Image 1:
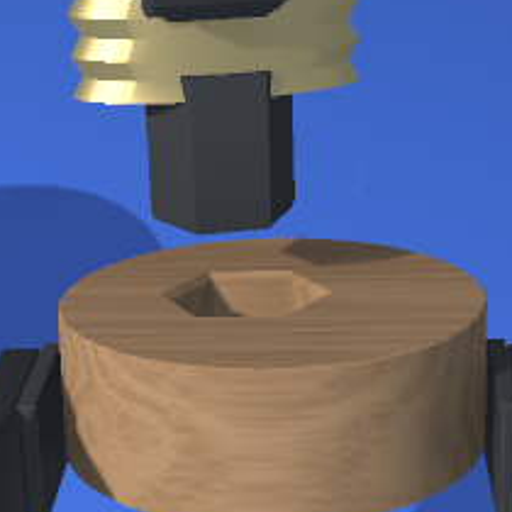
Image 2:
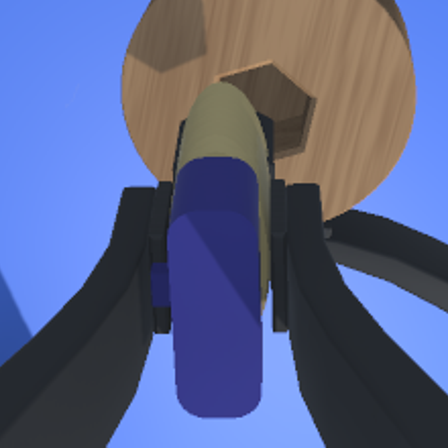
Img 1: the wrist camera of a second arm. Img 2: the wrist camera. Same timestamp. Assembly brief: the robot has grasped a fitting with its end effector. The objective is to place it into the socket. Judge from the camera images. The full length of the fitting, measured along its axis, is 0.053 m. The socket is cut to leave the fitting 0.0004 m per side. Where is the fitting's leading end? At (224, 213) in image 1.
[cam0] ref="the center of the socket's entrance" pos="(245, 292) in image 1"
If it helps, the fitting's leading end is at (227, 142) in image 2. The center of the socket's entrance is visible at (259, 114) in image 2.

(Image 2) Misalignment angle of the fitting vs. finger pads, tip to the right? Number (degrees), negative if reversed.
0
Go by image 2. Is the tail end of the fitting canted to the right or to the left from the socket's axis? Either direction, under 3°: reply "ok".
Right
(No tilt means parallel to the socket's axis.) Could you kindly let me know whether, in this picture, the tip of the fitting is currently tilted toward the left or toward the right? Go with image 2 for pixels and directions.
The tip is tilted toward the left.
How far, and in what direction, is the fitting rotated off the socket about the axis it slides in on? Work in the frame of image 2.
13 degrees counterclockwise
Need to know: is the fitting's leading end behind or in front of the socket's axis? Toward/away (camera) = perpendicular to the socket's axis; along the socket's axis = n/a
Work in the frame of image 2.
Behind
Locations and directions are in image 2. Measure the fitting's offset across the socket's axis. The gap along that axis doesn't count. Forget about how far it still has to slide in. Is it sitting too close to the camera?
No
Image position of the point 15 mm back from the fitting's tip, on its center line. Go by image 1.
(219, 94)
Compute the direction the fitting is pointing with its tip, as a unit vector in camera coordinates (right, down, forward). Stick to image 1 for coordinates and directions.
[0.03, 0.96, 0.28]
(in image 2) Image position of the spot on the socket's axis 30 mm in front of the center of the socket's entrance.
(246, 189)
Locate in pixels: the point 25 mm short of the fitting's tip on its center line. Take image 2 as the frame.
(223, 212)
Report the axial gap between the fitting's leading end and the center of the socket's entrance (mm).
8.9 mm
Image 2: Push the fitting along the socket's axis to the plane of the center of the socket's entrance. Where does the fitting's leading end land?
(232, 122)
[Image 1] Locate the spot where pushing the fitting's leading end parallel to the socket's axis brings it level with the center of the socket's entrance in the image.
(226, 282)
